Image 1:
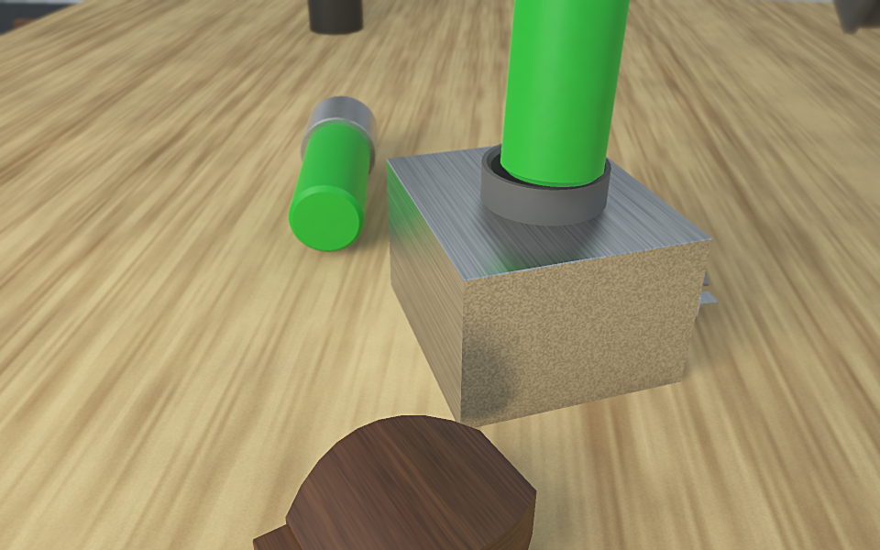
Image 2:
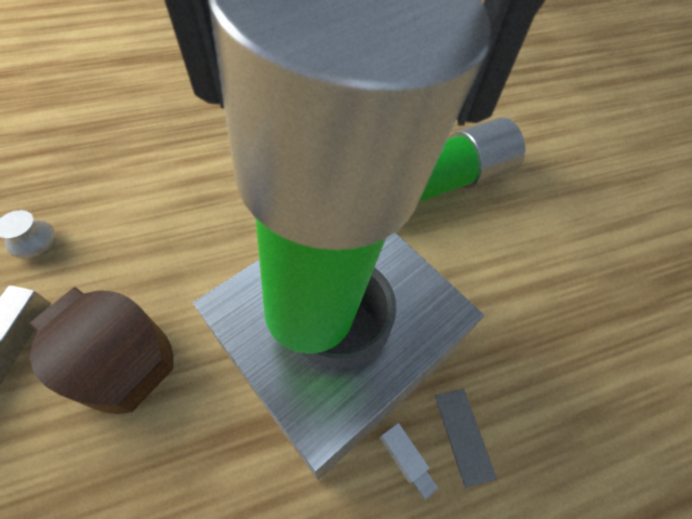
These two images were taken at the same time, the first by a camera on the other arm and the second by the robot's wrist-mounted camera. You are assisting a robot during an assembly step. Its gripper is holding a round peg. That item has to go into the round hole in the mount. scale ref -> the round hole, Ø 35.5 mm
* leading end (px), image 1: (551, 171)
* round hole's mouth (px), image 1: (545, 162)
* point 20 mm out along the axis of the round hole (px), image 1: (550, 102)
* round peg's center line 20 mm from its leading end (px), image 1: (558, 106)
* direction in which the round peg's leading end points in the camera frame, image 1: [-0.05, 0.89, 0.45]
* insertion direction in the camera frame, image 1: [0.00, 0.85, 0.52]
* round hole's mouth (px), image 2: (340, 303)
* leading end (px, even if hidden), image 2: (309, 312)
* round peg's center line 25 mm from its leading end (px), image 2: (313, 279)
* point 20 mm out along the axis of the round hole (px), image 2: (342, 277)
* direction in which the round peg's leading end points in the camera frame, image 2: [-0.14, 0.51, 0.85]
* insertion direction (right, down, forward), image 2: [-0.05, 0.52, 0.85]
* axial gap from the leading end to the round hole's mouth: 2 mm
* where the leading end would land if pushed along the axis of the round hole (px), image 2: (309, 314)
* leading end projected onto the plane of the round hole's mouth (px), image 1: (550, 178)
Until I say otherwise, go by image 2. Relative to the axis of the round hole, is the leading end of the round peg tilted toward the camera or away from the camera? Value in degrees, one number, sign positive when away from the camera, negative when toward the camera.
0.6
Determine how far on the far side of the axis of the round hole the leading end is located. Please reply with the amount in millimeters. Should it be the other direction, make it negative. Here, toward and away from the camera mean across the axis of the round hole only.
-4
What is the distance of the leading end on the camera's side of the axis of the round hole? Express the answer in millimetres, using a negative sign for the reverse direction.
4
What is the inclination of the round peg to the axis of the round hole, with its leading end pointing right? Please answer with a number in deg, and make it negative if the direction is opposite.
-5.3
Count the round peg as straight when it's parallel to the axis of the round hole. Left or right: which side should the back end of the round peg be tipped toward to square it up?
Left
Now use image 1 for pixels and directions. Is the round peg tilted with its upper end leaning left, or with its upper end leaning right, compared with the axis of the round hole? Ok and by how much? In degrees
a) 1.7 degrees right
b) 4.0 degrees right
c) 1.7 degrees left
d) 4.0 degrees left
a
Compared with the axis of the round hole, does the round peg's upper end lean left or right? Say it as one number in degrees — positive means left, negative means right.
-1.7
